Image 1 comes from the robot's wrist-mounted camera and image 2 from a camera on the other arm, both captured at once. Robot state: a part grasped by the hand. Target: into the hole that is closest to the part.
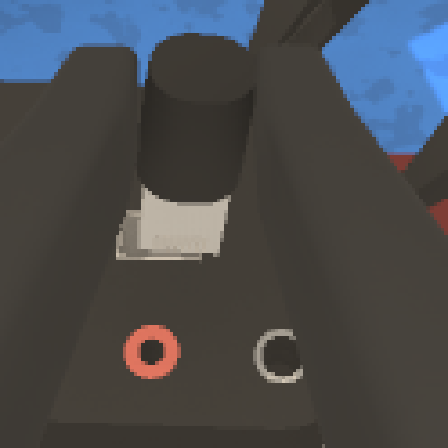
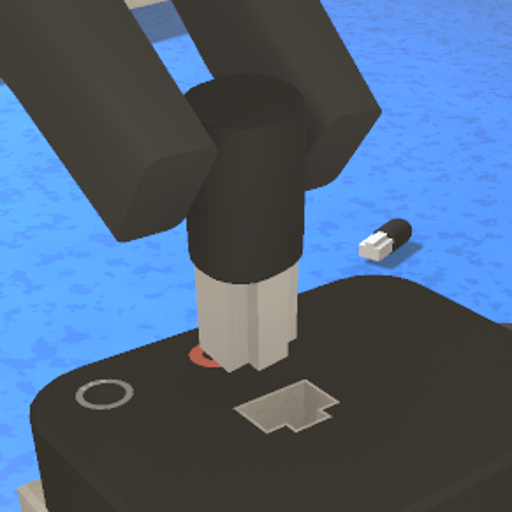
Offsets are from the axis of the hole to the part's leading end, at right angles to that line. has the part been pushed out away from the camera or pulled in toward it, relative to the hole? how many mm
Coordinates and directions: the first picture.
pulled in toward the camera, 5 mm
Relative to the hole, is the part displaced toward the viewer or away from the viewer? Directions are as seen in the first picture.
Toward the viewer
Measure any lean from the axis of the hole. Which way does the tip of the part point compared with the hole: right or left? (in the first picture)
Left
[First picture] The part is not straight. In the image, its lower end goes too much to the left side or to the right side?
left
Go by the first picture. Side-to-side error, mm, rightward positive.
3 mm
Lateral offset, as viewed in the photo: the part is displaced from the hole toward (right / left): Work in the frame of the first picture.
Right
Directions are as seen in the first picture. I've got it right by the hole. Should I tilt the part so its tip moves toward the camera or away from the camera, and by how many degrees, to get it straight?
Tip away from the camera, 9°
